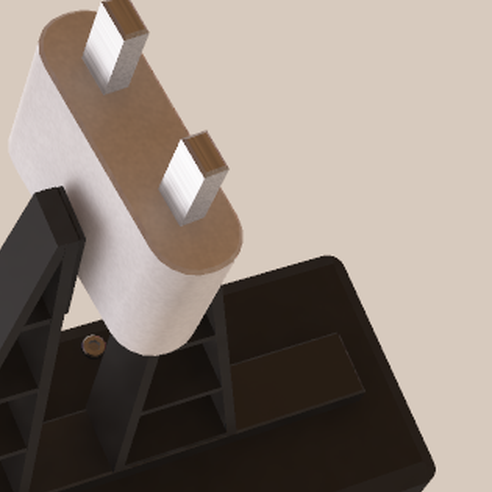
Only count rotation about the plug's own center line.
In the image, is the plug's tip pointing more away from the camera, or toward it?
toward
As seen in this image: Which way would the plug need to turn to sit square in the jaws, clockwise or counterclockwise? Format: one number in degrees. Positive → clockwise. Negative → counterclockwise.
+7
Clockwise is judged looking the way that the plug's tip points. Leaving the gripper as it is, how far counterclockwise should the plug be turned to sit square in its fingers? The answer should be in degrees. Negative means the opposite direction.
+7
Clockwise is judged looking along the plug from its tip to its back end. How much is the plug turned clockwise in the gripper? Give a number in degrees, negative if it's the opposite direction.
-7
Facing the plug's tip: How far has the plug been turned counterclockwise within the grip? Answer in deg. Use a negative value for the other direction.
+7
